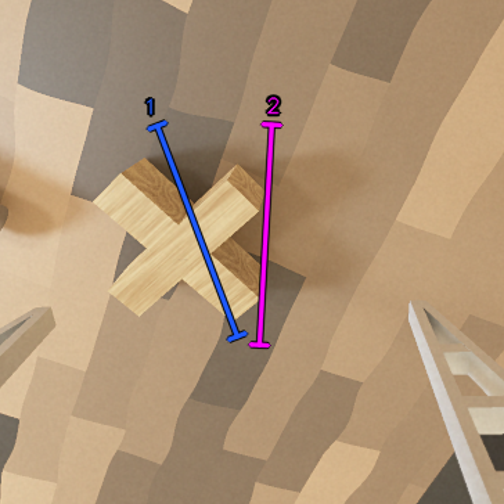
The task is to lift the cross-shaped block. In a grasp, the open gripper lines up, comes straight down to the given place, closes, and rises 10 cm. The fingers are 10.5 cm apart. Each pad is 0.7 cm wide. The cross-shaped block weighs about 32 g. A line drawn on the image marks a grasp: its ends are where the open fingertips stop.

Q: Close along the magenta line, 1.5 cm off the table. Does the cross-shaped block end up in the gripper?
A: No
